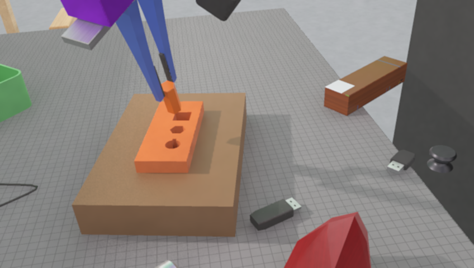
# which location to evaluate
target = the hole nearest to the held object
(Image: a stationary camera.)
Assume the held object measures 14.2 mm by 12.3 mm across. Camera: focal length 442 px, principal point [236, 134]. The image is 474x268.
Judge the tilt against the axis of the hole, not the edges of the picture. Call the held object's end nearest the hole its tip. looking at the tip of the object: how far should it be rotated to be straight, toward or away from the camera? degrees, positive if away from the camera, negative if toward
-22°

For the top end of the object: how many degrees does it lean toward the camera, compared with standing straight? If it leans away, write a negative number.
+22°

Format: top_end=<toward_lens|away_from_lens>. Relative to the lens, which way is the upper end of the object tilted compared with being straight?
top_end=toward_lens

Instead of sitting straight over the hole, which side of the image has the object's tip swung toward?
Right

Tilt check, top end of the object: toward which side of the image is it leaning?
Left

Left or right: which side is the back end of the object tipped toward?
Left

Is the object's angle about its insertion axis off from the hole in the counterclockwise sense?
No.
